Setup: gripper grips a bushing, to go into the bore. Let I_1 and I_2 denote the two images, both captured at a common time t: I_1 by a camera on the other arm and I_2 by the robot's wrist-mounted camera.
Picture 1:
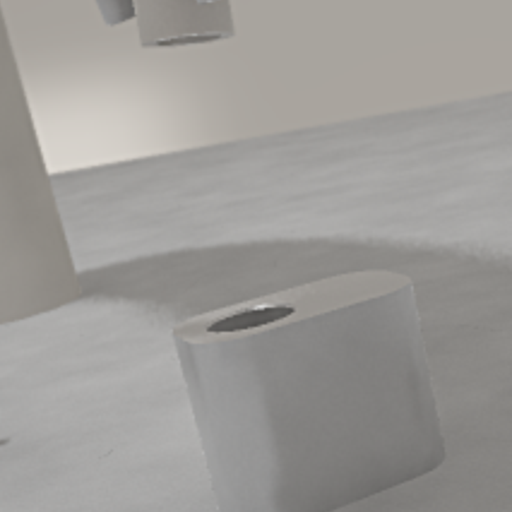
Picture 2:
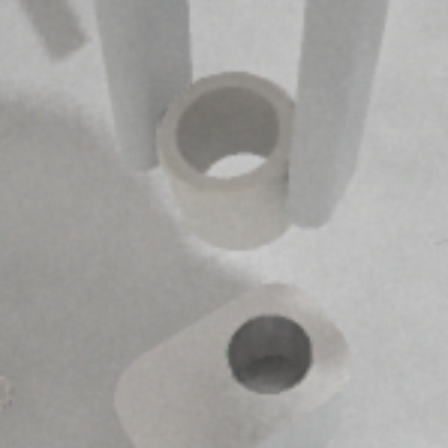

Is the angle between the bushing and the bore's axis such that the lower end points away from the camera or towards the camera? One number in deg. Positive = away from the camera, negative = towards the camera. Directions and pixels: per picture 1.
-5
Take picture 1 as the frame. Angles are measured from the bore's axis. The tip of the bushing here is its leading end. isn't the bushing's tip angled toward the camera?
yes
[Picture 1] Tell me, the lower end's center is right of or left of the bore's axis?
Right
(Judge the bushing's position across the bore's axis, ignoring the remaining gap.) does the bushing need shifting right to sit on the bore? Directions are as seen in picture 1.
no
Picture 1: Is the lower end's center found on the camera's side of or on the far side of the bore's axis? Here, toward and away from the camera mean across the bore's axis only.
Camera's side
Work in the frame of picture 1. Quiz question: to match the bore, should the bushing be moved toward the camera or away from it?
Away from it
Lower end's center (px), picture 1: (188, 40)
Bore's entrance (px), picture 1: (250, 317)
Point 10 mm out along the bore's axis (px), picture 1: (238, 269)
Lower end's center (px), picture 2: (241, 193)
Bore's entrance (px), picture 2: (269, 351)
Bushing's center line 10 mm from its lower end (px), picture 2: (232, 152)
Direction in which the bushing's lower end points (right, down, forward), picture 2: [0.13, 0.28, 0.95]
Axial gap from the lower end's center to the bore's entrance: 55 mm
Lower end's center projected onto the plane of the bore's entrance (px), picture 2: (262, 346)
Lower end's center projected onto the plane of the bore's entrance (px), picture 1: (255, 317)
